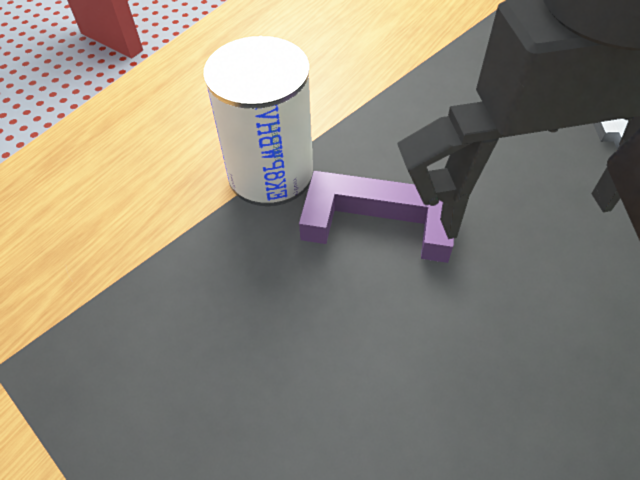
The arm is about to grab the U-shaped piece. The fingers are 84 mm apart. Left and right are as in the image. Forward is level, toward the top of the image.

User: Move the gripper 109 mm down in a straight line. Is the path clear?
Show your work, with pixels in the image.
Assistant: Path of the gripper's tip: (525, 215) to (482, 309)
Height above the table: 115 mm to 6 mm
Nothing is in the way.
Answer: Yes
